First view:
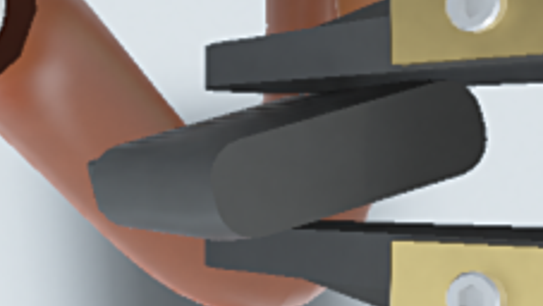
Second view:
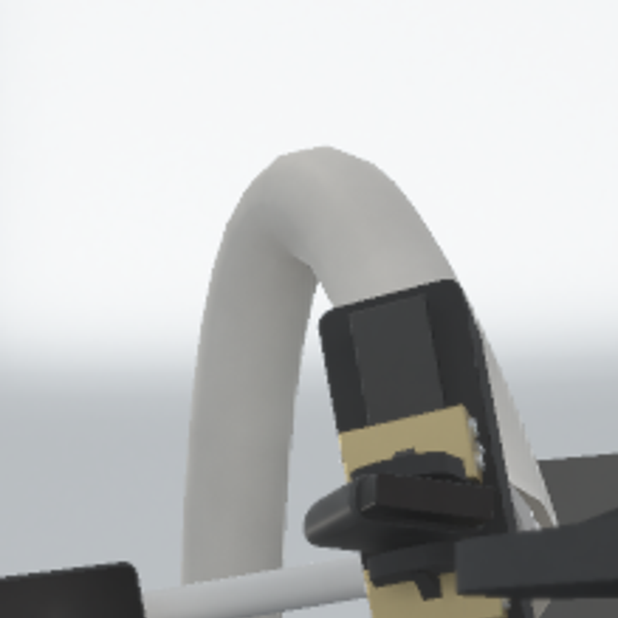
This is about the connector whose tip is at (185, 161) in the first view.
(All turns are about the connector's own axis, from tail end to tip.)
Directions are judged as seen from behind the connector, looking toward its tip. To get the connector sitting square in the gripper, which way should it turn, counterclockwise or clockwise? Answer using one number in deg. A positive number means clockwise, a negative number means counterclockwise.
16
